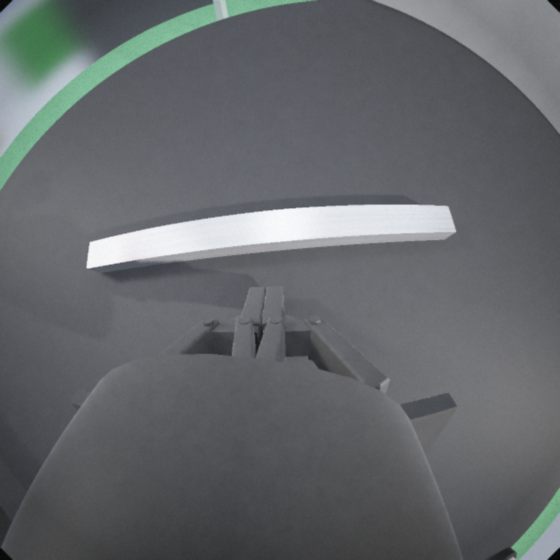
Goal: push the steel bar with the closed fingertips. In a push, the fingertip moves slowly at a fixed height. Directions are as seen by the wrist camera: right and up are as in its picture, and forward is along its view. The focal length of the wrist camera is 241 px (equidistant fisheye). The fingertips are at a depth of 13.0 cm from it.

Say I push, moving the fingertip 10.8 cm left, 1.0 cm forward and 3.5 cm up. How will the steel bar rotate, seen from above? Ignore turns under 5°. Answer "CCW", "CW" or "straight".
CW

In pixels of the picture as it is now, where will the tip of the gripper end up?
(115, 245)

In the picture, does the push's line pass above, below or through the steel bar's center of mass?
Below it

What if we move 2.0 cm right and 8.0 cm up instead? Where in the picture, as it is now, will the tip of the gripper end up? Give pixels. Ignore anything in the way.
(301, 162)
